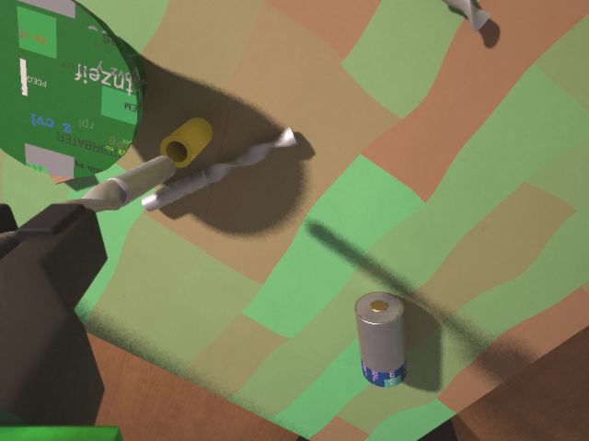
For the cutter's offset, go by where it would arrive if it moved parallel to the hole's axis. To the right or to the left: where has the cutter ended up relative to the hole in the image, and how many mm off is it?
To the left, 1.1 mm

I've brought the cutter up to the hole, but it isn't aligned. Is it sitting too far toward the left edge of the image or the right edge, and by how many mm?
The left edge, 1.1 mm

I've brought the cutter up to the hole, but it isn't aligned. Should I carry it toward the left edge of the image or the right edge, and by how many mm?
The right edge, 1.1 mm

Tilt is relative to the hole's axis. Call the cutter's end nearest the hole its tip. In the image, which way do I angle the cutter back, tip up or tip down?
Tip up

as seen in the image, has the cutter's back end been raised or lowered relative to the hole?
it's been raised.

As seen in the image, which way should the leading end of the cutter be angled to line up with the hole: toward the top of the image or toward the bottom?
top

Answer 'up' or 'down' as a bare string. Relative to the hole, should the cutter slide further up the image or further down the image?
up

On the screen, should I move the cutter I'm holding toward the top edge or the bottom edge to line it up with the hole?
top

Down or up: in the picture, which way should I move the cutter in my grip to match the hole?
up
